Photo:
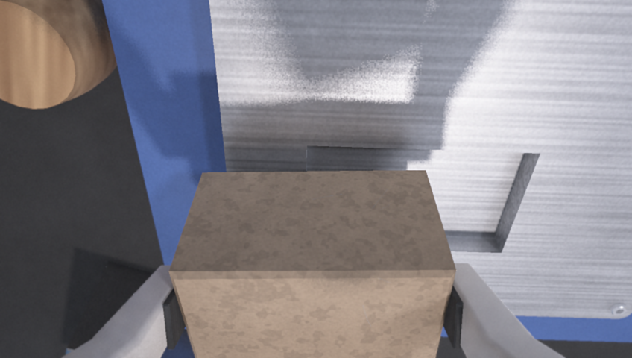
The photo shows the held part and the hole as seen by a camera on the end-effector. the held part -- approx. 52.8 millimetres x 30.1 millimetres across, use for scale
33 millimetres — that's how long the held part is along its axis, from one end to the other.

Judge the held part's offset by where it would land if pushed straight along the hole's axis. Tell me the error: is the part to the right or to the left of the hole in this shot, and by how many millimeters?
To the left, 26 millimeters

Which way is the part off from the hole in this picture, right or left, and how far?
Left, 26 mm

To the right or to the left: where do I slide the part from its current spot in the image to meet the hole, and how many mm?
To the right, 26 mm

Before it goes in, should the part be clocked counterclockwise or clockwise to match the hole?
clockwise

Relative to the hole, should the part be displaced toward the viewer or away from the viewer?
Away from the viewer
